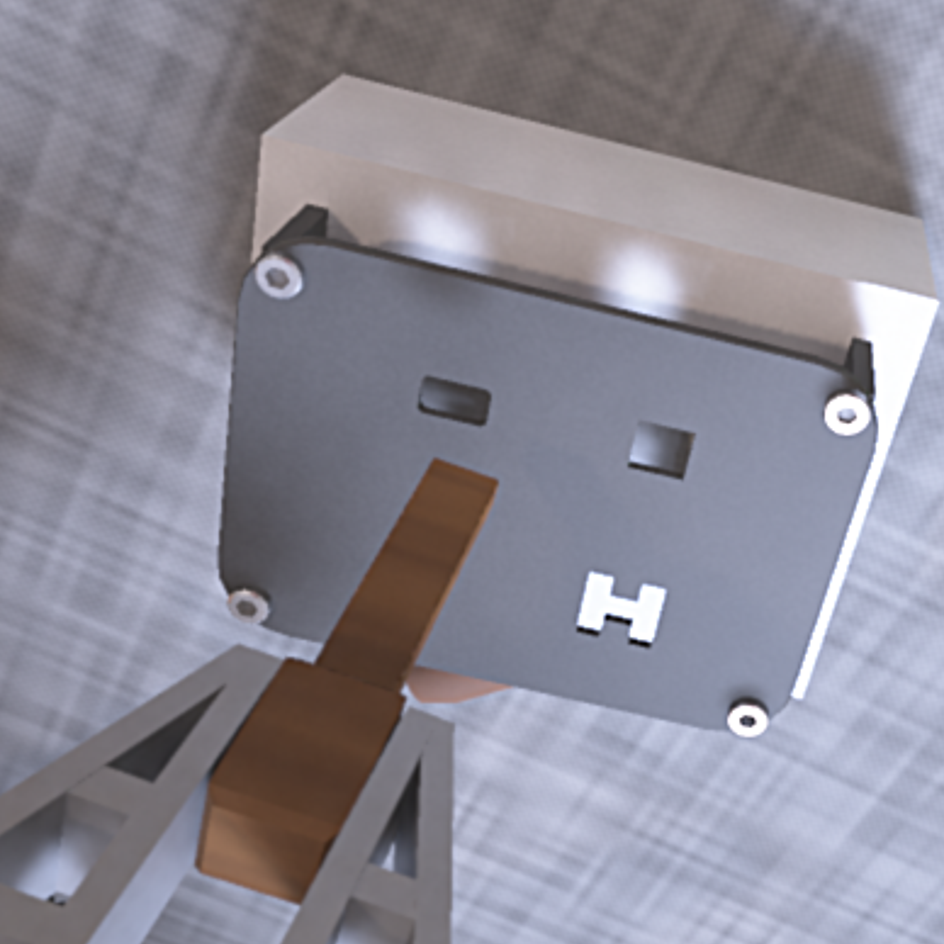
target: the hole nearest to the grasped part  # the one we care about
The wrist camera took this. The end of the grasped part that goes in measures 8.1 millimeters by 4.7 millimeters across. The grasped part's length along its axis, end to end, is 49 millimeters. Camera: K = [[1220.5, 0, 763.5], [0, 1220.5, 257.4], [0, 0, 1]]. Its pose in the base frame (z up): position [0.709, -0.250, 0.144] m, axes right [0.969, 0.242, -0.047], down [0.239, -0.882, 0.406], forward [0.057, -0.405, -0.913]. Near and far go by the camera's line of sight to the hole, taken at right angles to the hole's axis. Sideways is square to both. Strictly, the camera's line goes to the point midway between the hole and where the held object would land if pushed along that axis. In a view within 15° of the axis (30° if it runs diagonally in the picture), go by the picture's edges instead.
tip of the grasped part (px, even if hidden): (463, 480)
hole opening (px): (454, 401)
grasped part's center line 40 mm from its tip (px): (311, 765)
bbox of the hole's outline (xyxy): [416, 374, 492, 428]
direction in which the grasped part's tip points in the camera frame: [0.12, -0.46, 0.88]
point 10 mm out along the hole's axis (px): (431, 443)
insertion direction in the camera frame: [0.05, -0.41, 0.91]
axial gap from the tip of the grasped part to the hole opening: 0.017 m
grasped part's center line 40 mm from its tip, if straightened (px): (338, 745)
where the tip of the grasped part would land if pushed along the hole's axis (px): (500, 404)

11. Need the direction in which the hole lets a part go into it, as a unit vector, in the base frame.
[0.00, 0.00, -1.00]

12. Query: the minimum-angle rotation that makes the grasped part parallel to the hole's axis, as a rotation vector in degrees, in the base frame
[-5, 3, 0]

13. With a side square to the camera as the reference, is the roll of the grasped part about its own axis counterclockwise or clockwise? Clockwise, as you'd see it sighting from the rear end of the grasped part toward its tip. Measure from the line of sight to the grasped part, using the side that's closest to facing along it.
counterclockwise

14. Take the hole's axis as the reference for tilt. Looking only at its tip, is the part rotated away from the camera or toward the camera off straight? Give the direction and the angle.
Toward the camera, 5.3°

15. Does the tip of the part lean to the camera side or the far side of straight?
It leans to the camera side, by 5.3°.

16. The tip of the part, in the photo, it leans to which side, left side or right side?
right

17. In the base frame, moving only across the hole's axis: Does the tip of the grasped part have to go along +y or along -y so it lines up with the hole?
-y

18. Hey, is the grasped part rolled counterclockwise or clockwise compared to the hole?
clockwise

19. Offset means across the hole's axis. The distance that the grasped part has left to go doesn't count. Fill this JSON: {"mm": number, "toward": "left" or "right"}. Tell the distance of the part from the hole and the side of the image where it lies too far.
{"mm": 5, "toward": "right"}

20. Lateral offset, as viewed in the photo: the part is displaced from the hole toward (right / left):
Right
